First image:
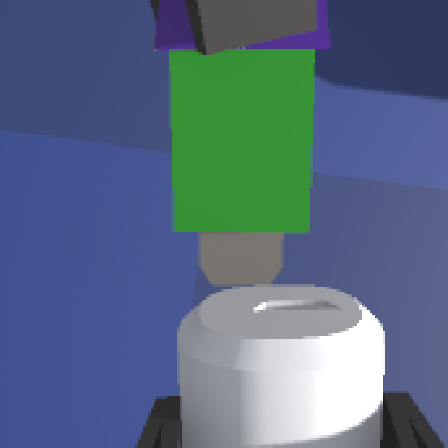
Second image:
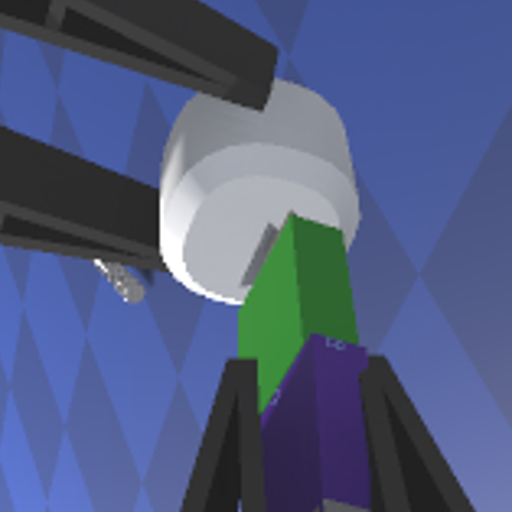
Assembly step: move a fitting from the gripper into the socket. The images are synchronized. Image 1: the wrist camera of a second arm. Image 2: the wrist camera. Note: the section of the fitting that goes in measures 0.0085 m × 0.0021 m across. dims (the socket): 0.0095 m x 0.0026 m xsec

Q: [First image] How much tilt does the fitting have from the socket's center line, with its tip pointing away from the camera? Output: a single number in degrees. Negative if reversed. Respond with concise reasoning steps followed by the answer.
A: Tip at [241, 282]
20 mm back along its center line: [242, 87]
If it were straight, that would be at [238, 87]
The difference has a component of 0.3 px closer to the camera
At about 1.53 px/mm, that's 0.3 / 1.53 = 0.2 mm
Its tail end leans asin(0.2 / 20) = 1° that way, so its tip points farther from the camera
Answer: +1
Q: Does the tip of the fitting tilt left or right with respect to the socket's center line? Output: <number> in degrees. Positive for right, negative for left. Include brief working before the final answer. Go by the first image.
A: Tip at [241, 282]
20 mm back along its center line: [242, 87]
If it were straight, that would be at [238, 87]
The difference has a component of 4.1 px right
At about 10.35 px/mm, that's 4.1 / 10.35 = 0.4 mm
Its tail end leans asin(0.4 / 20) = 1° that way, so its tip points left
Answer: -1
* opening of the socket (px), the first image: [295, 305]
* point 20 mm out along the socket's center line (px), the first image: [296, 113]
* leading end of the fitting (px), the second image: [285, 233]
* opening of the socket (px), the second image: [265, 258]
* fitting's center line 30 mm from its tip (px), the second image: [304, 458]
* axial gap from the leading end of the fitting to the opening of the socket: 2.7 mm
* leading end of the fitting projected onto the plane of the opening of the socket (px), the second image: [283, 217]
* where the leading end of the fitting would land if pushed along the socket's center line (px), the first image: [241, 306]
